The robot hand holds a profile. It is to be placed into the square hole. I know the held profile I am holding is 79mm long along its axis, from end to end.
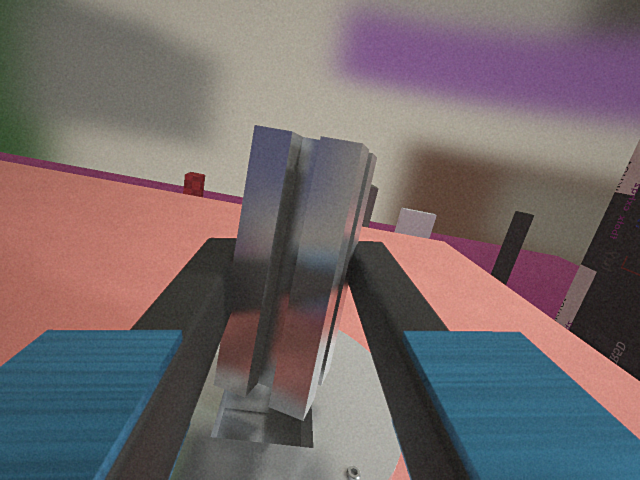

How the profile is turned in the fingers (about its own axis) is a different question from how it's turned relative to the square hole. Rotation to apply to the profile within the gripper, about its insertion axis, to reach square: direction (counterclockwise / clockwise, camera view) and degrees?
counterclockwise, 20°
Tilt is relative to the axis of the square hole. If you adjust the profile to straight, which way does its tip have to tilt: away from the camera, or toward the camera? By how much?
Away from the camera, 7 degrees
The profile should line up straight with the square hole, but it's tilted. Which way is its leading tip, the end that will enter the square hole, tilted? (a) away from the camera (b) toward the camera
b
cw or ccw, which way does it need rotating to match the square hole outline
ccw
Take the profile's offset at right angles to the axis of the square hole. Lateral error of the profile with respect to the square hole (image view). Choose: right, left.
Right
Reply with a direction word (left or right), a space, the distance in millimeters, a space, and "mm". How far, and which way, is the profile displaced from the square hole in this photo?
right 1 mm
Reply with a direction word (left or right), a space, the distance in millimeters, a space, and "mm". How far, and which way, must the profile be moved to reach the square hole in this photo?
left 1 mm
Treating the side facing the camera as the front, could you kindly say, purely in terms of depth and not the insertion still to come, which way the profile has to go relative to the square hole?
Toward the front
